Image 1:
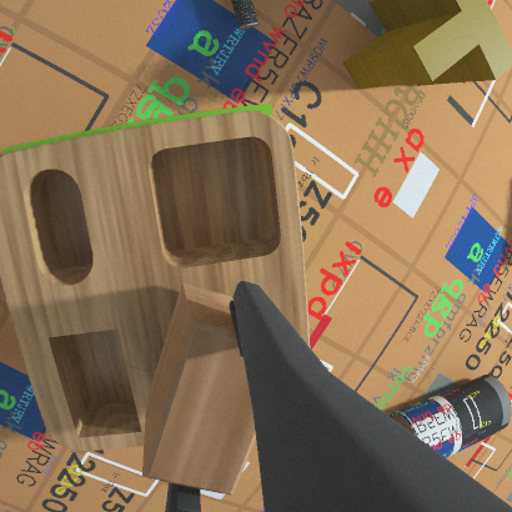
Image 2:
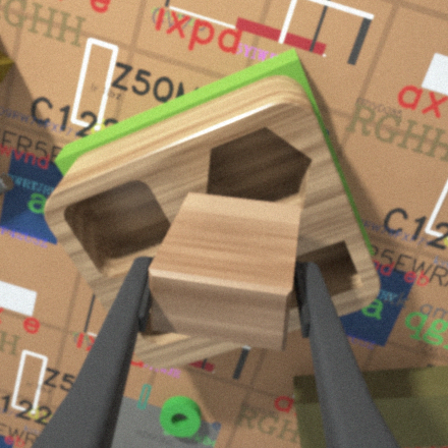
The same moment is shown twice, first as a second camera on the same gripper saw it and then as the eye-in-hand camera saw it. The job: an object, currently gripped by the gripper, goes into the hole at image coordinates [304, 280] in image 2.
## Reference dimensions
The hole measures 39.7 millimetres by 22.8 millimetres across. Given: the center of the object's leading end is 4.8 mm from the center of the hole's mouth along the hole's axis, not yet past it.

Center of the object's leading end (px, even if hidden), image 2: [243, 224]
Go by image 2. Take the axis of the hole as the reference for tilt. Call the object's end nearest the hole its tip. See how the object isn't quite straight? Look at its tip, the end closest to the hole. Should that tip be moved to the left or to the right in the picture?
Left
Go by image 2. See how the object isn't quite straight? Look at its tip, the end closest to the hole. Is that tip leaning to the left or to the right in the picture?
Right
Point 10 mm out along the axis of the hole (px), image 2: [307, 297]
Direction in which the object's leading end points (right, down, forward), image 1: [-0.05, -0.13, 0.99]
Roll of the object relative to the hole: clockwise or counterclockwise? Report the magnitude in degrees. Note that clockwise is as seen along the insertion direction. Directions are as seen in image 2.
26 deg clockwise
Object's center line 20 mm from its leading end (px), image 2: [233, 257]
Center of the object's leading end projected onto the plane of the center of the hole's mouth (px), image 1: [197, 345]
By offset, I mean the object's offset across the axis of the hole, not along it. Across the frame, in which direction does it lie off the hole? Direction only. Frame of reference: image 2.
left
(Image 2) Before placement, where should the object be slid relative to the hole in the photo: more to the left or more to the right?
It should be slid more to the right.
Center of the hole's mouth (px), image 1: [96, 387]
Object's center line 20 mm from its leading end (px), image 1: [204, 375]
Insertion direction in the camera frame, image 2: [0.02, -0.40, 0.91]
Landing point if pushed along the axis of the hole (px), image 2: [243, 216]
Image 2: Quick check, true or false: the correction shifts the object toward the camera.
False
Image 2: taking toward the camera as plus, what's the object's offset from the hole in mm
+30 mm
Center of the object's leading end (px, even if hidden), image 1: [198, 352]
